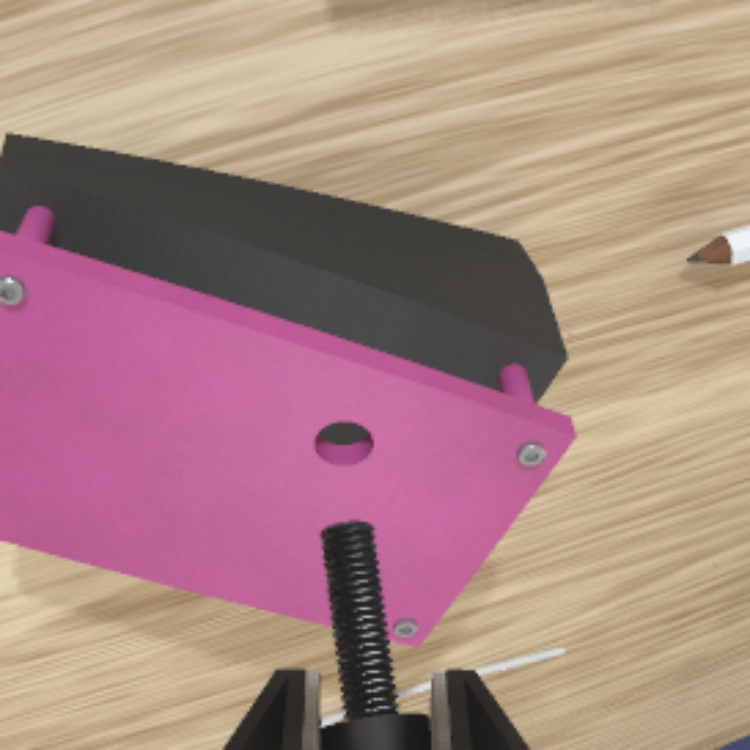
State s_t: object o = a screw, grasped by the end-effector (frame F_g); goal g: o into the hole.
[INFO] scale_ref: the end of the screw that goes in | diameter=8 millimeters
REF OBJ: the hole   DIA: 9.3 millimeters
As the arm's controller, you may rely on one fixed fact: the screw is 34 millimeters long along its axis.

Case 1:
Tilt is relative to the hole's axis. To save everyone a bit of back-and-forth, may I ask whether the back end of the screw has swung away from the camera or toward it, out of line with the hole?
Away
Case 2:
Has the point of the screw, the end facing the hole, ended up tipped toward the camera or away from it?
Toward the camera
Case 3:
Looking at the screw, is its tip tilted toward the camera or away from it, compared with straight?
toward
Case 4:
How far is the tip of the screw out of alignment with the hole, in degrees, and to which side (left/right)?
5 degrees, left
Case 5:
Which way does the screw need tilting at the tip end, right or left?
Right
